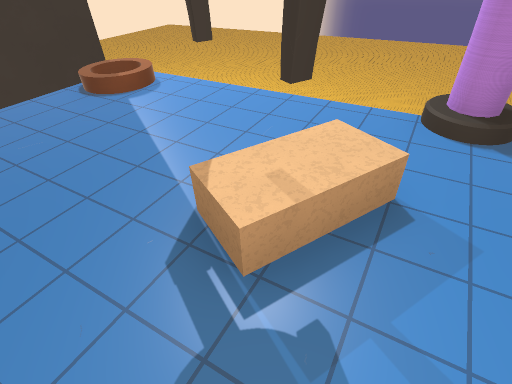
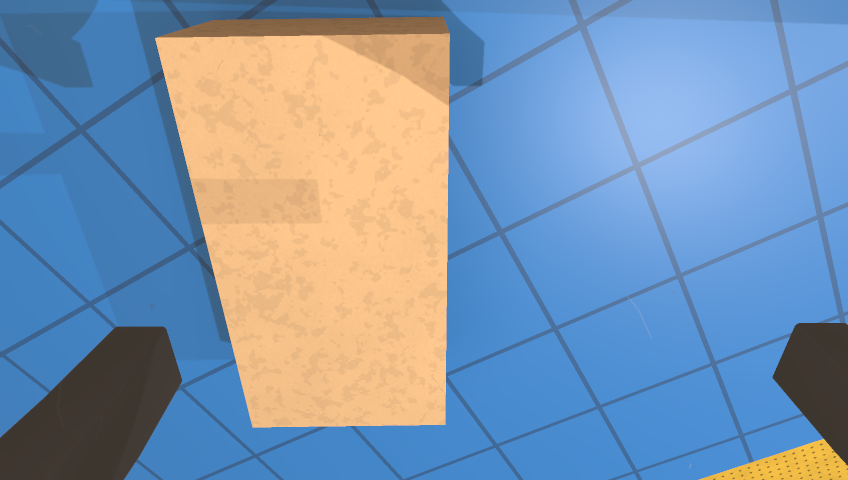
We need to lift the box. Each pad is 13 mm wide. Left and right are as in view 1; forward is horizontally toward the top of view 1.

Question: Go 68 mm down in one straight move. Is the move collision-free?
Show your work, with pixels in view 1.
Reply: Path of the gripper's tip: (239, 55) to (244, 152)
Height above the table: 102 mm to 34 mm
After 64 mm, a finger hits the box at (302, 185).
Answer: No.
